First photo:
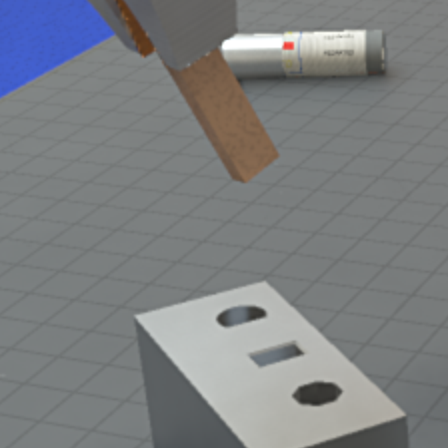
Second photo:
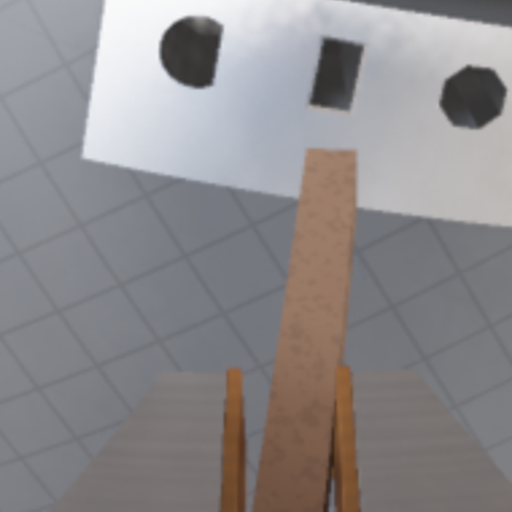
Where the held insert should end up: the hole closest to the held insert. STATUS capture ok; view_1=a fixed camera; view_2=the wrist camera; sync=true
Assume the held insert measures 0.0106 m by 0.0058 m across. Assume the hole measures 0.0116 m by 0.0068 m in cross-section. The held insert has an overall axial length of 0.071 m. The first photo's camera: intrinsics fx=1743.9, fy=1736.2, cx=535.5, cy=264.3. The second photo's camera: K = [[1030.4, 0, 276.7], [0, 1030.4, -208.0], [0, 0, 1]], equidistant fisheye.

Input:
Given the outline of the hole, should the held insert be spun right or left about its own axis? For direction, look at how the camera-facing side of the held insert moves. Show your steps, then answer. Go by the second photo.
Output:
Across its tip, its midline runs from (307, 180) to (356, 182)
Matched to the hole, that would run from (307, 177) to (356, 186)
So it's rolled about 11° left
Answer: Right
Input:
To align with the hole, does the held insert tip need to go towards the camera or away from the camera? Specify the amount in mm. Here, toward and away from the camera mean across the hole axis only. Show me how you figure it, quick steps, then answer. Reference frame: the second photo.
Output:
The second photo: tip at (331, 181), hole at (336, 76)
The first photo: tip at (256, 167), hole at (278, 353)
Let g be the gap along the axis, d the offset away from the second photo's camera, and s the offset to the right in the second photo
s ≈ -2.7 mm
In the second photo it looks 12.3 mm out along the axis: 0.3 g + 0.95 d + 0.03 s = 12.3
In the first photo it looks 42.6 mm out along the axis: 0.88 g - 0.29 d - 0.36 s = 42.6
Solving: g = 46.7 mm, d = -1.7 mm
Answer: 1.7 mm away
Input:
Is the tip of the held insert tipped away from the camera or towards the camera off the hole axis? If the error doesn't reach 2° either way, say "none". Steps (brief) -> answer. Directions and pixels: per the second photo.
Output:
If it were straight, the held insert would be seen about 23° from end-on
It's seen about 44° from end-on
Its back end leans 44 - 23 = 21° away from the camera, so its tip points towards the camera
Answer: Towards
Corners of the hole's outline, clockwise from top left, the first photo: (249, 354), (294, 341), (306, 352), (260, 365)
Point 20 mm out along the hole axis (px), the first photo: (269, 278)
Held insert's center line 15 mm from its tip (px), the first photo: (225, 114)
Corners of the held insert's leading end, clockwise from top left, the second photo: (306, 148), (357, 150), (356, 213), (307, 211)
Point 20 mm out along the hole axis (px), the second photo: (344, 118)
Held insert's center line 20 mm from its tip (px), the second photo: (317, 311)
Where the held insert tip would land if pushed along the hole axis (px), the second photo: (318, 68)
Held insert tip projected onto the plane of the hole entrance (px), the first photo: (276, 347)
